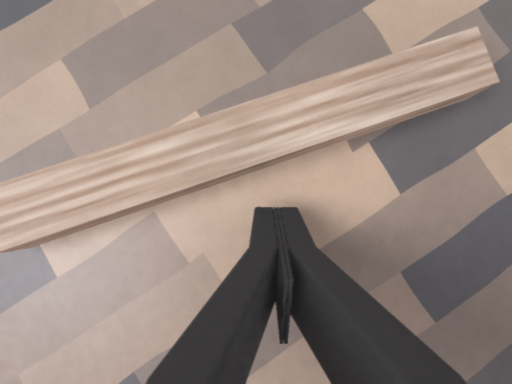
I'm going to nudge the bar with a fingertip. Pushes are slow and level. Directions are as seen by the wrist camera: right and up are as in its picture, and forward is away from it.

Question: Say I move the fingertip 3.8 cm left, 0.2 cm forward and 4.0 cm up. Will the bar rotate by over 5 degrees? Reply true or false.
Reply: true

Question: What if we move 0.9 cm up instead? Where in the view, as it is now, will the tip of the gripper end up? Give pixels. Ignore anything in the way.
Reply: (275, 209)

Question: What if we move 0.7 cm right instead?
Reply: (295, 233)
